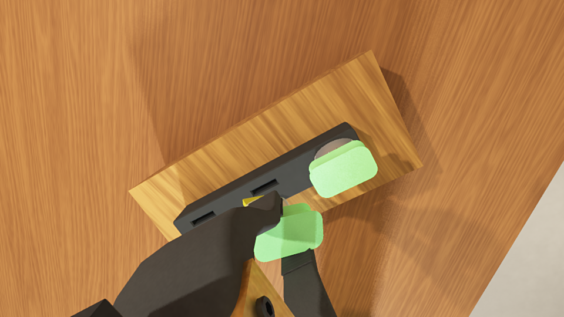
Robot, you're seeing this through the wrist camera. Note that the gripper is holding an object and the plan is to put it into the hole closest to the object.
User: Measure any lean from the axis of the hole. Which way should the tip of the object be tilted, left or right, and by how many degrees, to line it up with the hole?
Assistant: Right, 20 degrees

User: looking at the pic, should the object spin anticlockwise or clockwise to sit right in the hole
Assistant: anticlockwise

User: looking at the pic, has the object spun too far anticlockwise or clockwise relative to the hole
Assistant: clockwise

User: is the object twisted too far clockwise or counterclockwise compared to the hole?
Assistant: clockwise

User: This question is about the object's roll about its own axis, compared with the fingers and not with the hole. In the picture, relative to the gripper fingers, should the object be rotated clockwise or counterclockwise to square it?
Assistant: It should be rotated counterclockwise.

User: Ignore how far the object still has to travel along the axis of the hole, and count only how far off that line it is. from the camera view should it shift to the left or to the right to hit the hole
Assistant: to the right

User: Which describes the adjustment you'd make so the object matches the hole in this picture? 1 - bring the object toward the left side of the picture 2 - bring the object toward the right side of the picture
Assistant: 2

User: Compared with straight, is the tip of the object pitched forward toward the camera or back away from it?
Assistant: The tip is pitched back away from the camera.

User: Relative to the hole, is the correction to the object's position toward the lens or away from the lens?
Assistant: Toward the lens

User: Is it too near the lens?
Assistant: No

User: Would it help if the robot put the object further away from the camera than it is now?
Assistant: No
